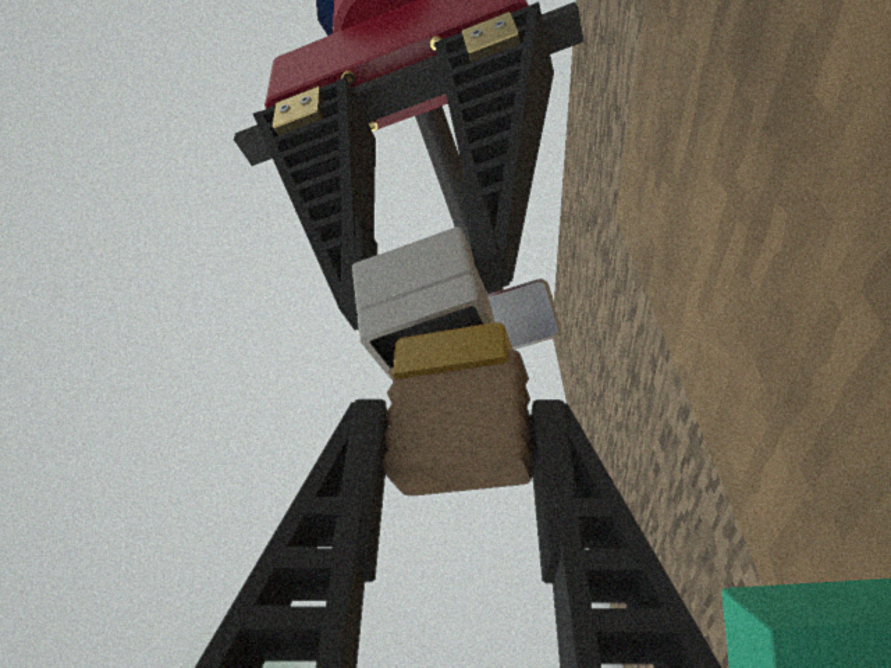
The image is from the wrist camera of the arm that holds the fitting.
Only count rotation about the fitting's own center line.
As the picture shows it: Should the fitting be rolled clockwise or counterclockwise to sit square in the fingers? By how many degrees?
16 degrees clockwise
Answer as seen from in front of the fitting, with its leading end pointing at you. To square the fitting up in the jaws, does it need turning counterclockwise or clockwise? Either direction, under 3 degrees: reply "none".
Counterclockwise
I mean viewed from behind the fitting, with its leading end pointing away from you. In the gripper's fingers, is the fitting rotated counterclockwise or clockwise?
Counterclockwise
